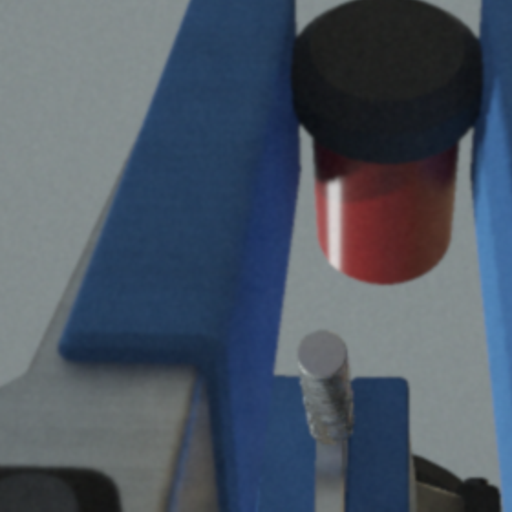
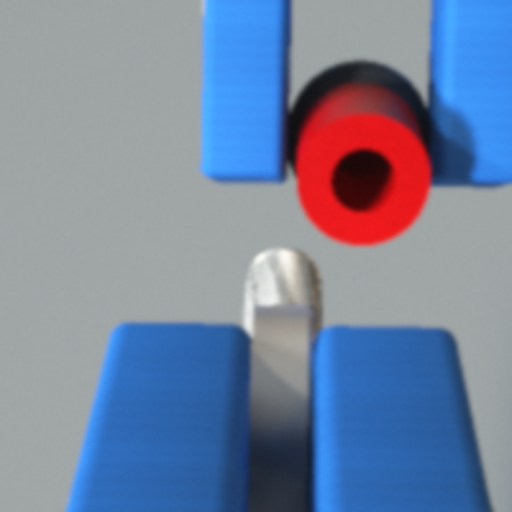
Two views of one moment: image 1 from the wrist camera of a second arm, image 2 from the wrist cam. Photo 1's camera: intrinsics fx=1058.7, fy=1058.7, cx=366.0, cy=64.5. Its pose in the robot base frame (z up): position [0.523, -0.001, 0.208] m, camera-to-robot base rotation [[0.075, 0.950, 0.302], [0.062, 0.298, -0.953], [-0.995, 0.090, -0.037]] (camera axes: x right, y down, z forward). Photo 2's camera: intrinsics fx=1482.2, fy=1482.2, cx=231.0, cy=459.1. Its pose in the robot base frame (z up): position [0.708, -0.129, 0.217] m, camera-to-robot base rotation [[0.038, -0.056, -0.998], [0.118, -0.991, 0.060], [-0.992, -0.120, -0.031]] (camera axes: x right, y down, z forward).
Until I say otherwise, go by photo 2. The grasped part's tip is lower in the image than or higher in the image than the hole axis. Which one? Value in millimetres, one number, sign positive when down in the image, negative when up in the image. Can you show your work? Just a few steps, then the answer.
Tip at (284, 280), hole at (363, 180)
Gap along the axis ≈ 26.6 mm
Pushed straight in, it lands at (290, 200)
Its miss has a component of 20.1 px down in the image
Scale that way ≈ 10.31 px/mm
Offset = 20.1 / 10.31 = 1.9 mm
=> 1.9
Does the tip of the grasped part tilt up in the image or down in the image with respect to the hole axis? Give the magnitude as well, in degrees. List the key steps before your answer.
Tip at (284, 280)
30 mm back along its center line: (280, 473)
If it were straight, that would be at (272, 422)
The difference has a component of 52.5 px down in the image
At about 14.84 px/mm, that's 52.5 / 14.84 = 3.5 mm
Its rear end leans asin(3.5 / 30) = 7° that way, so its tip points up in the image
=> Up, 7°
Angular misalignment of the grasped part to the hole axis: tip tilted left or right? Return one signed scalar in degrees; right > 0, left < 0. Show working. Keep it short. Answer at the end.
Tip at (284, 280)
30 mm back along its center line: (280, 473)
If it were straight, that would be at (272, 422)
The difference has a component of 8.2 px right
At about 16.16 px/mm, that's 8.2 / 16.16 = 0.5 mm
Its rear end leans asin(0.5 / 30) = 1° that way, so its tip points left
=> -1
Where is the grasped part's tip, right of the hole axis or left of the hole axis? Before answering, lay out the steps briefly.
Tip at (284, 280), hole at (363, 180)
Gap along the axis ≈ 26.6 mm
Pushed straight in, it lands at (290, 200)
Its miss has a component of 72.1 px left
Scale that way ≈ 10.44 px/mm
Offset = 72.1 / 10.44 = 6.9 mm
=> Left
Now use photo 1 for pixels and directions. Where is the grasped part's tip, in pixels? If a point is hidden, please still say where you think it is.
(321, 353)
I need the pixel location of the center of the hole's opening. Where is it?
(384, 227)
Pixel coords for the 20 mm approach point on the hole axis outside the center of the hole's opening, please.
(382, 339)
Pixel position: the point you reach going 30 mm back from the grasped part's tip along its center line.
(334, 443)
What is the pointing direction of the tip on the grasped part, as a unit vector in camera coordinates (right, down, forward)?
[-0.02, -0.62, -0.78]
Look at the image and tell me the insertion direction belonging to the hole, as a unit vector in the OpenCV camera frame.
[0.00, -0.71, -0.70]
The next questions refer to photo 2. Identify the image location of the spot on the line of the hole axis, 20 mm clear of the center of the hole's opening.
(369, 236)
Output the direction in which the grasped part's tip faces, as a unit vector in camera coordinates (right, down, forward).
[0.04, -0.51, 0.86]
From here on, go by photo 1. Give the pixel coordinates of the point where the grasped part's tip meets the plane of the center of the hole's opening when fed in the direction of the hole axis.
(313, 209)
